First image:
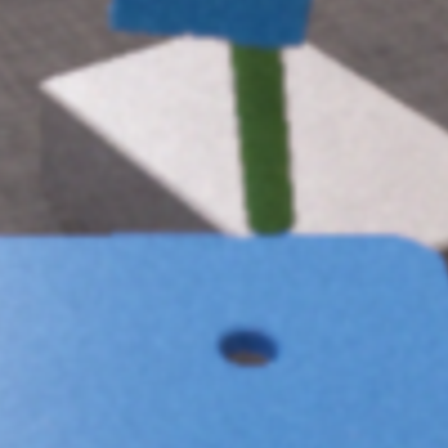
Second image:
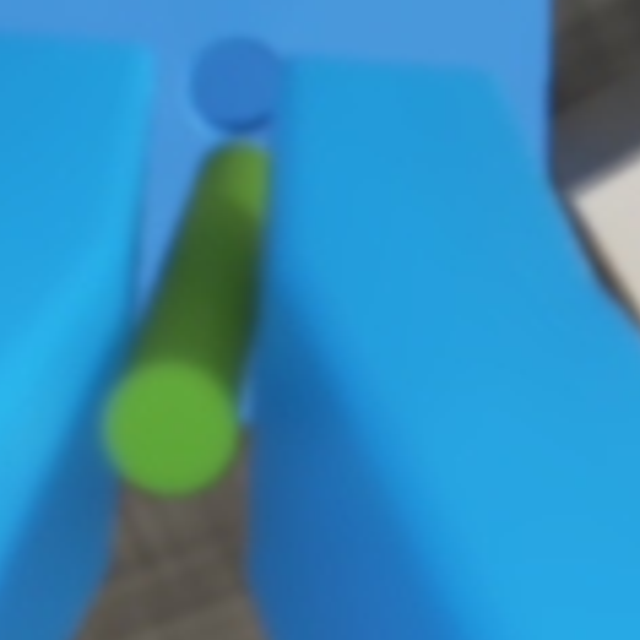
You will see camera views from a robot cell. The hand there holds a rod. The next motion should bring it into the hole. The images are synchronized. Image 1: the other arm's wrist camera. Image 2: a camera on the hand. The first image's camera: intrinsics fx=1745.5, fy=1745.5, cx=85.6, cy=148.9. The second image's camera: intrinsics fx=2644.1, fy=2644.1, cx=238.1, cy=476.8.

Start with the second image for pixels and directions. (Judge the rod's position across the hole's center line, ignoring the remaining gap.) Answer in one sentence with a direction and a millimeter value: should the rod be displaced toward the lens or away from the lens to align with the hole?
It should be displaced 1.1 mm toward the lens.
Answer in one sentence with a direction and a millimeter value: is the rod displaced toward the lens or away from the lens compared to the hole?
It is displaced 1.1 mm away from the lens.
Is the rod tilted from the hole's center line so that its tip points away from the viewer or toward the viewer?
away
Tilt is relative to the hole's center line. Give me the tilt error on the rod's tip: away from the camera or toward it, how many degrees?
Away from the camera, 7.8°
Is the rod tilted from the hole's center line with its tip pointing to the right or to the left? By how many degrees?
right, 1.9 degrees
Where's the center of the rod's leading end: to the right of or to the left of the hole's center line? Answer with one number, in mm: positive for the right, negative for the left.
+0.5
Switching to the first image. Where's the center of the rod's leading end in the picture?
[270, 221]
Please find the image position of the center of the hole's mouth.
[249, 345]
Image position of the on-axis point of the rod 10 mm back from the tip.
[262, 121]
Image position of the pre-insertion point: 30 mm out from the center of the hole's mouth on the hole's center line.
[272, 43]
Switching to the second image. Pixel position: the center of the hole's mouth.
[235, 90]
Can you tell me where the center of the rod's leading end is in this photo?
[237, 181]
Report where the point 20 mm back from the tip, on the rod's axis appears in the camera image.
[215, 260]
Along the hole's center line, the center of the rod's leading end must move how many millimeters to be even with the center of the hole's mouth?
12.8 mm
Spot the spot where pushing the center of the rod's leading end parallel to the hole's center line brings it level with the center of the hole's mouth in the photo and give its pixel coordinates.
[243, 110]
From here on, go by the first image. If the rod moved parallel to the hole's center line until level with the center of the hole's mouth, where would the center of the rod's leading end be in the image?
[261, 342]
